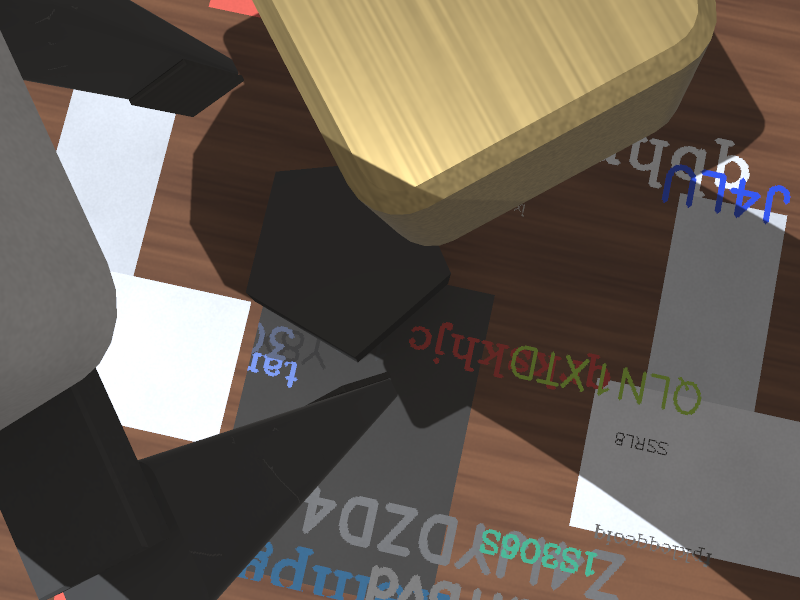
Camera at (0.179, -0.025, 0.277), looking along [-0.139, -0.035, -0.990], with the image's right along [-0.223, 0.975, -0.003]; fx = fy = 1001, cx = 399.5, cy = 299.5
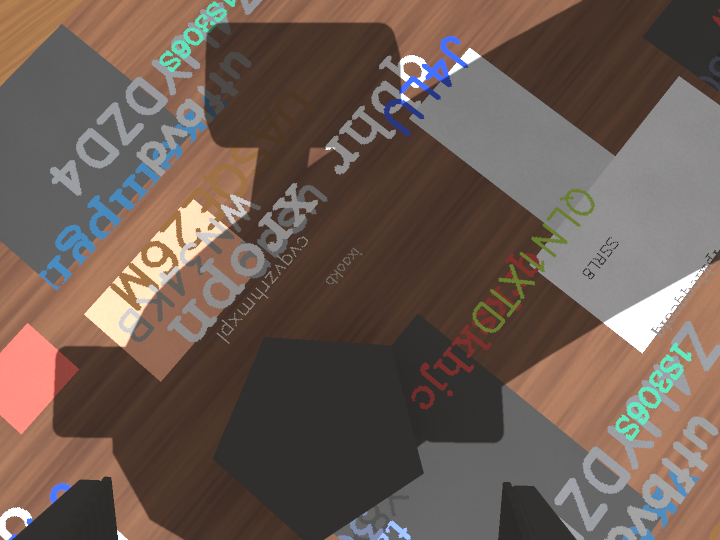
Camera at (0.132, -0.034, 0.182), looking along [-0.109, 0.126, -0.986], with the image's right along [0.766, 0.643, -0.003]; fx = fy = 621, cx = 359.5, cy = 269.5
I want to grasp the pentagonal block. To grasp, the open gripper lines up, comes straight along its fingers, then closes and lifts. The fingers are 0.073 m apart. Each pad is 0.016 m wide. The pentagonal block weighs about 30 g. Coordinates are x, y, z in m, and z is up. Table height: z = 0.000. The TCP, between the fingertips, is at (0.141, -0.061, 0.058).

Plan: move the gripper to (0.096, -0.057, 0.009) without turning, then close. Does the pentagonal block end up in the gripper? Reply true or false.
false

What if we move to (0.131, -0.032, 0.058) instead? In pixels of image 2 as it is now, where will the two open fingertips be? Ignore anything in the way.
(178, 361) and (547, 365)

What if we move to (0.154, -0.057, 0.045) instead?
(196, 526) and (545, 531)

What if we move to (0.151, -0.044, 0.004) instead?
(259, 446) and (522, 450)
